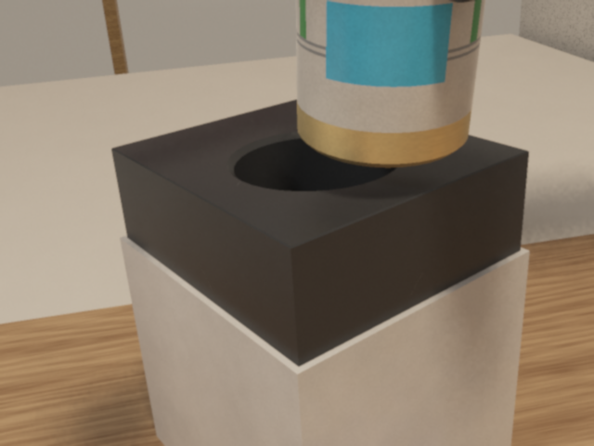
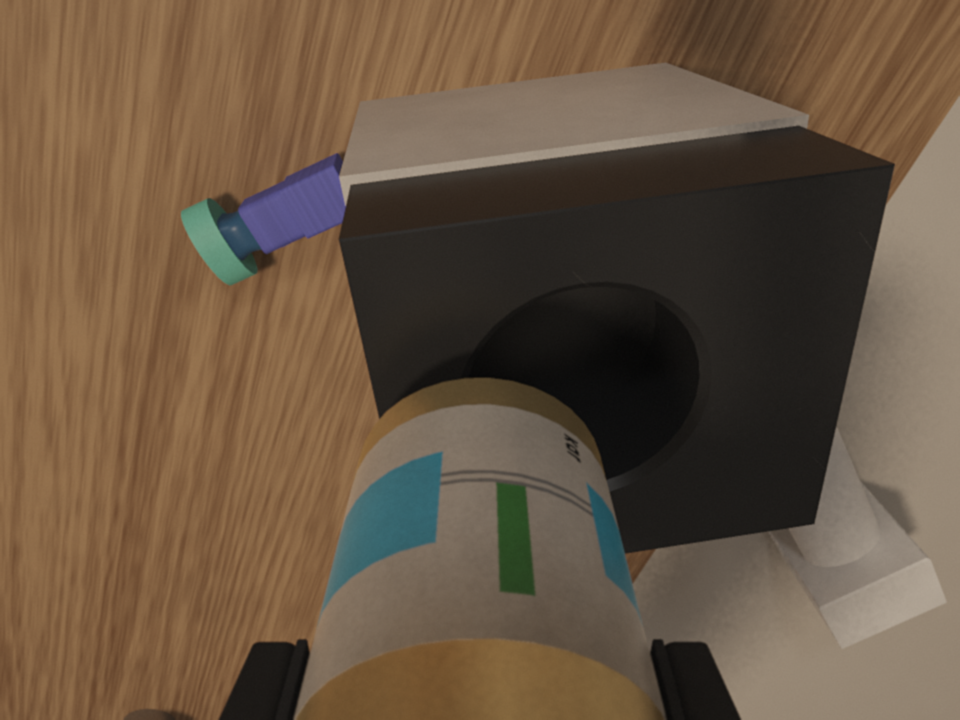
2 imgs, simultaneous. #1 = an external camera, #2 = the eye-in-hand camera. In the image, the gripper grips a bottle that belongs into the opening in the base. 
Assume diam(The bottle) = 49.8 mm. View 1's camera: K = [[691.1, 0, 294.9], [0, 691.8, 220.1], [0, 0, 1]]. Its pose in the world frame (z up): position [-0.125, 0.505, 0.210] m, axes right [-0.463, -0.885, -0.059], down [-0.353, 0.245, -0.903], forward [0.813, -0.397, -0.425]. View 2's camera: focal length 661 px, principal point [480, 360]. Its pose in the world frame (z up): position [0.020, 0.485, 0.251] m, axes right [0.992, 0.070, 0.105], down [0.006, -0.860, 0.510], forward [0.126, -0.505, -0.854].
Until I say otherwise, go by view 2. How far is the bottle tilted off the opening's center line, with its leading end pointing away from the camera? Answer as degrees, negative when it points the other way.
2

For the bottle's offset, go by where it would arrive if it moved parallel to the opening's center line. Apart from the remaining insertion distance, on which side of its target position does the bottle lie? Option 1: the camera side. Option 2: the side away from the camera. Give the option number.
2

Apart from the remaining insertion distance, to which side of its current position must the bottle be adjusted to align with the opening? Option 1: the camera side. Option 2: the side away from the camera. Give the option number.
1

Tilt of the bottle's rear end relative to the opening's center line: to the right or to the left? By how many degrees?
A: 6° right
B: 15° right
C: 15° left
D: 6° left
D

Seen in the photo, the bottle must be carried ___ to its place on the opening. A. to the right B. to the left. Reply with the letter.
A

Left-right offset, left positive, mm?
26.0 mm
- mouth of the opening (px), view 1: [314, 157]
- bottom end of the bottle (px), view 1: [381, 133]
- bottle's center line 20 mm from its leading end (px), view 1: [385, 67]
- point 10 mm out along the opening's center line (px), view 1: [313, 127]
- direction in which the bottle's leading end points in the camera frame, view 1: [0.01, 0.86, 0.51]
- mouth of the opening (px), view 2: [585, 400]
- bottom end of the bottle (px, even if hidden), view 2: [480, 474]
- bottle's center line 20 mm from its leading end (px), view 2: [480, 546]
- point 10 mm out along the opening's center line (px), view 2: [596, 427]
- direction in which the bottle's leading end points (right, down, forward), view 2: [0.00, -0.50, 0.86]
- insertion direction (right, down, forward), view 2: [-0.11, -0.51, 0.85]
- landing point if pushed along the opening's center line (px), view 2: [474, 438]
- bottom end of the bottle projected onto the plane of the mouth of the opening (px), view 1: [381, 172]

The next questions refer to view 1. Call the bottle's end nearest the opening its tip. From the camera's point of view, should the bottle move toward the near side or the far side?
Toward the far side.
